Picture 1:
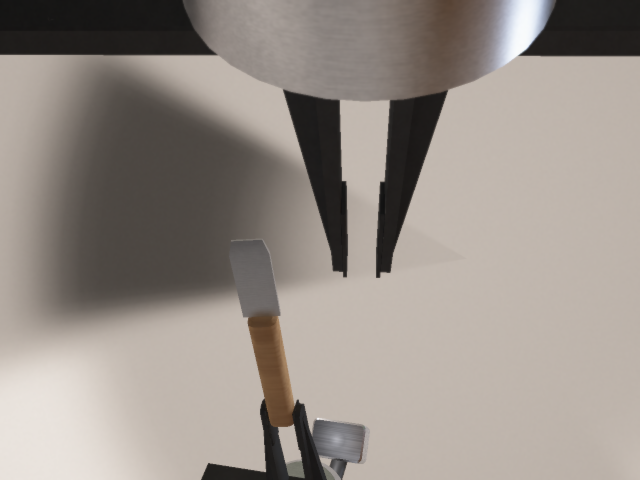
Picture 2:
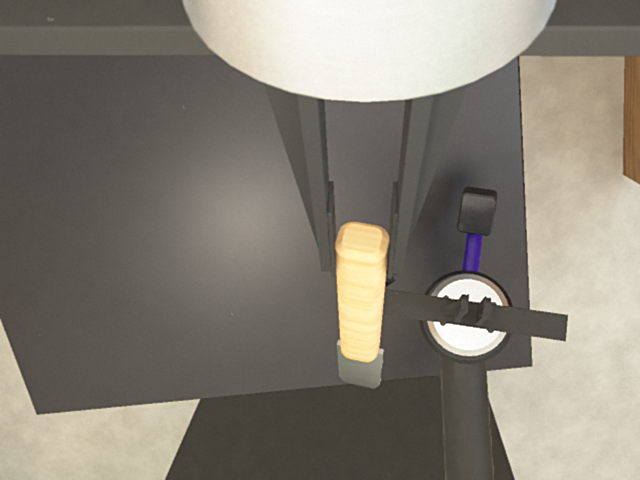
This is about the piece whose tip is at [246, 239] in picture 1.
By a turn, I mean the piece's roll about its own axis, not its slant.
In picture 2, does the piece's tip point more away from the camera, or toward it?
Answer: Away
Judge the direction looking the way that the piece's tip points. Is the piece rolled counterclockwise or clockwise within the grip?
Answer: Clockwise
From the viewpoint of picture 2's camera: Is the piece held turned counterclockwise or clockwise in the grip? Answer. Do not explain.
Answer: Clockwise
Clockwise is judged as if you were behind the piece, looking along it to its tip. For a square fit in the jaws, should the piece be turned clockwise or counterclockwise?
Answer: Counterclockwise
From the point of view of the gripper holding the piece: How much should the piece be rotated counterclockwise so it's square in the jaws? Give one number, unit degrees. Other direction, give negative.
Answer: +11
